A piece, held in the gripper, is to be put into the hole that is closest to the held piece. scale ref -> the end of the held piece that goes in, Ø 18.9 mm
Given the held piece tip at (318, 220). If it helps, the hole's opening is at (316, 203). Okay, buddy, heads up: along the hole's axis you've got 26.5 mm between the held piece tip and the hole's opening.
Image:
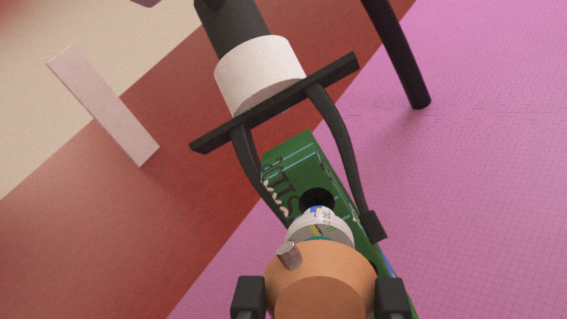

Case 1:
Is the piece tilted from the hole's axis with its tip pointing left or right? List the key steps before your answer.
Tip at (318, 220)
50 mm back along its center line: (319, 275)
If it were straight, that would be at (330, 279)
The difference has a component of 10.3 px left
At about 2.29 px/mm, that's 10.3 / 2.29 = 4.5 mm
Its back end leans asin(4.5 / 50) = 5° that way, so its tip points right
=> Right
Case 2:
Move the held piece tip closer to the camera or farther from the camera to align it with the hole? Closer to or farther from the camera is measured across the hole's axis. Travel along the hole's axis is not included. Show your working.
Tip at (318, 220), hole at (316, 203)
Gap along the axis ≈ 26.5 mm
Pushed straight in, it lands at (314, 197)
Its miss has a component of 6.4 px closer to the camera
Scale that way ≈ 1.49 px/mm
Offset = 6.4 / 1.49 = 4.3 mm
=> Farther
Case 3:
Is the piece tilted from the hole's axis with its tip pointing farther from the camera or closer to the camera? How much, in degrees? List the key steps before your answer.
If it were straight, the piece would be seen about 31° from end-on
It's seen about 28° from end-on
Its back end leans 31 - 28 = 3° closer to the camera, so its tip points farther from the camera
=> 3° farther
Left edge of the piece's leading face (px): (302, 223)
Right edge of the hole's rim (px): (334, 200)
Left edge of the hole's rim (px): (299, 207)
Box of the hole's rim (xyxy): [299, 188, 334, 219]
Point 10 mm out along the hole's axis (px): (318, 212)
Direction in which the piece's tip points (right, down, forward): [0.06, -0.35, 0.94]
